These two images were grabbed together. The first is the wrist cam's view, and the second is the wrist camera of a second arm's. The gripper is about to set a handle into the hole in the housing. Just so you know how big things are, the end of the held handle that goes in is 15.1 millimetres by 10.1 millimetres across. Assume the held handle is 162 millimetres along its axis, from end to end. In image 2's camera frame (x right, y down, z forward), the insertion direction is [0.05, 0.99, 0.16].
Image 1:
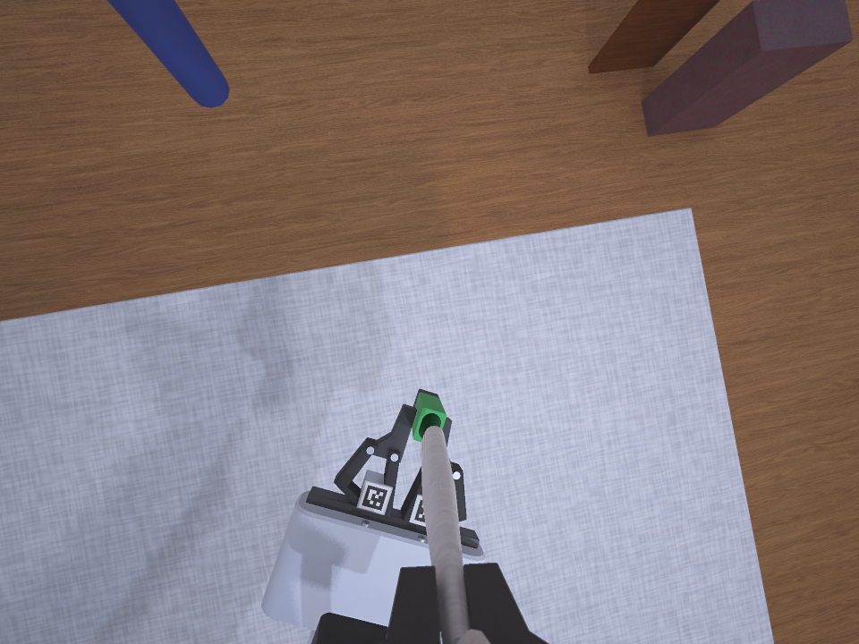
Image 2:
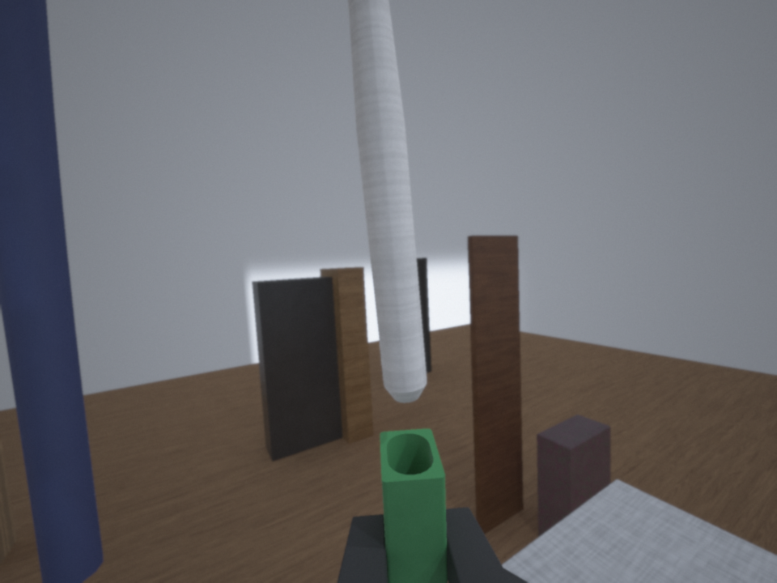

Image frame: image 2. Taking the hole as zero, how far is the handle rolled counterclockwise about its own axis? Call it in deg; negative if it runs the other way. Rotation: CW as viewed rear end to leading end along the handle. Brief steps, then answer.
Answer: Across its leading end, its midline runs from [393, 394] to [418, 392]
Matched to the hole, that would run from [393, 394] to [418, 391]
So it's rolled about 2° clockwise
So: -2
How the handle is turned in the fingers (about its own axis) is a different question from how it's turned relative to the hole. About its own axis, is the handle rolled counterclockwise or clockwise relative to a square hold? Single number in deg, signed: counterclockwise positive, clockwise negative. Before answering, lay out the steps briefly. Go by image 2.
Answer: Across its leading end, its midline runs from [393, 394] to [418, 392]
Square in the fingers, that would run from [394, 396] to [417, 390]
So it's rolled about 22° clockwise
So: -22
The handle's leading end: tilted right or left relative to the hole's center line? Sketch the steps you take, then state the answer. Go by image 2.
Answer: Leading end at [406, 393]
50 mm back along its center line: [385, 181]
If it were straight, that would be at [396, 180]
The difference has a component of 11.2 px left
At about 4.56 px/mm, that's 11.2 / 4.56 = 2.5 mm
Its rear end leans asin(2.5 / 50) = 3° that way, so its leading end points right
So: right
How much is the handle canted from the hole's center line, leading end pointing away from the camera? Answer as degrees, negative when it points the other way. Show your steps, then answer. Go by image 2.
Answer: If it were straight, the handle would be seen about 63° from end-on
It's seen about 63° from end-on
Its rear end leans 63 - 63 = 0°
So: 0
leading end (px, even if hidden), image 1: [432, 437]
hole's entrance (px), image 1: [429, 427]
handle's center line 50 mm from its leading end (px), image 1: [437, 482]
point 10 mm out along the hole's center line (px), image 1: [431, 433]
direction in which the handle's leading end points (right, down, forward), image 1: [-0.03, -0.04, 1.00]
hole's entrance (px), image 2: [409, 452]
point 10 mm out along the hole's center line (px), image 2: [407, 415]
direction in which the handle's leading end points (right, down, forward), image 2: [0.10, 0.98, 0.17]
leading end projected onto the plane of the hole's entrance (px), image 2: [408, 452]
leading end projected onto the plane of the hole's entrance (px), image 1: [429, 427]
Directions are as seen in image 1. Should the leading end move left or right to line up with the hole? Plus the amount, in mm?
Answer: right, 0.2 mm
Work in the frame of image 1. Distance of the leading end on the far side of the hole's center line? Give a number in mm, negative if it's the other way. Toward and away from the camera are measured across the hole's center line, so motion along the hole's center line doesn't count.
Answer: 0.0
